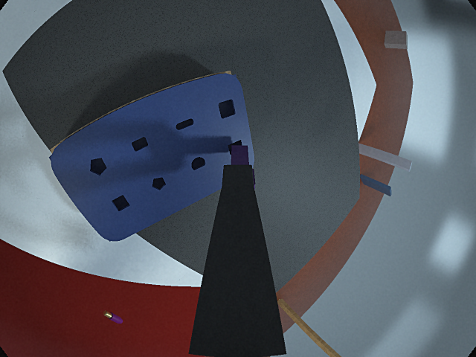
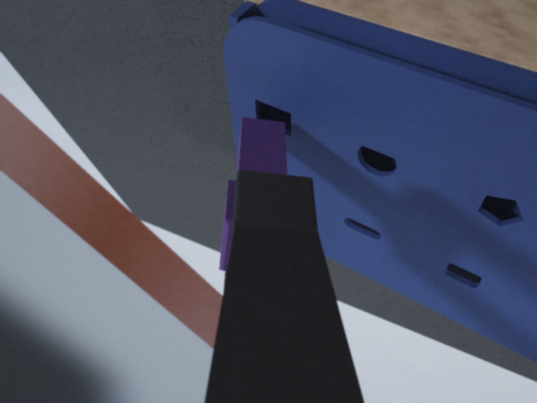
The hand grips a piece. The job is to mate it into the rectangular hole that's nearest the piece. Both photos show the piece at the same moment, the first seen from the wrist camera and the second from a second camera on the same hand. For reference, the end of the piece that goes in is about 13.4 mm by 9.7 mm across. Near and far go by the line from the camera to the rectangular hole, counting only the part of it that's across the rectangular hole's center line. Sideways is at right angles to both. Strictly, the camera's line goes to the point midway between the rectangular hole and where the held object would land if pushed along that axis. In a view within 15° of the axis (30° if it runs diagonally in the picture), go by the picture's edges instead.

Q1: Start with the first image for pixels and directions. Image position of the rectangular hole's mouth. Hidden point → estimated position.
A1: x=235, y=147
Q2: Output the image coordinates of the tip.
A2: x=239, y=149
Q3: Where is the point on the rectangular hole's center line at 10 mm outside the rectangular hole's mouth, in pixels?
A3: x=241, y=150
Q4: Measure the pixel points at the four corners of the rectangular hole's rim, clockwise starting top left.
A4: x=227, y=145, x=241, y=139, x=242, y=149, x=230, y=155
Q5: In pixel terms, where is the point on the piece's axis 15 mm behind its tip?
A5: x=239, y=160
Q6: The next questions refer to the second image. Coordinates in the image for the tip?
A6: x=261, y=131
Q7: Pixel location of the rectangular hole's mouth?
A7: x=273, y=118
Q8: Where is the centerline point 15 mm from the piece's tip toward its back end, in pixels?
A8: x=261, y=161
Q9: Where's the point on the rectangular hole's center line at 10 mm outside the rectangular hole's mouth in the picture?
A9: x=256, y=136
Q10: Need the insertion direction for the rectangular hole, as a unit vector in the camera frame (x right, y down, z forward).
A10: [0.54, -0.68, 0.49]
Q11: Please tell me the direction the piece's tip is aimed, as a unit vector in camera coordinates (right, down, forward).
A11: [0.00, -0.70, 0.71]
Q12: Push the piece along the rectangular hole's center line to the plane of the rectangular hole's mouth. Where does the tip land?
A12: x=273, y=118
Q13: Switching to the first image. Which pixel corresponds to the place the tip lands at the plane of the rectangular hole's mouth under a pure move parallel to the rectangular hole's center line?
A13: x=235, y=147
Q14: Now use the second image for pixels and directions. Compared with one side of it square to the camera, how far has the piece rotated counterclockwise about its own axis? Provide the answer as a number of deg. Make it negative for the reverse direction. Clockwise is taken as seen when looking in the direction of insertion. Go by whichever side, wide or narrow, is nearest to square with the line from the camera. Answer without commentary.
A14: -7
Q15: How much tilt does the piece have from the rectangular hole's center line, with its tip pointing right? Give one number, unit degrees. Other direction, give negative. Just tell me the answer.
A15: -23
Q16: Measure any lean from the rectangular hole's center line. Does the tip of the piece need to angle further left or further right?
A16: Further right
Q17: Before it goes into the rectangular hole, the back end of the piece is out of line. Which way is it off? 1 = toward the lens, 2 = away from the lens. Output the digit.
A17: 1
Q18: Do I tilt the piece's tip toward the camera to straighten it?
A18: Yes.
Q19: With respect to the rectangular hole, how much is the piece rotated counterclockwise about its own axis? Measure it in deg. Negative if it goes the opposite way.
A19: -8
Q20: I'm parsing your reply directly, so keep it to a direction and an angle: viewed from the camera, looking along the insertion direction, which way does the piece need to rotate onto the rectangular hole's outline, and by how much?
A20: counterclockwise 8°
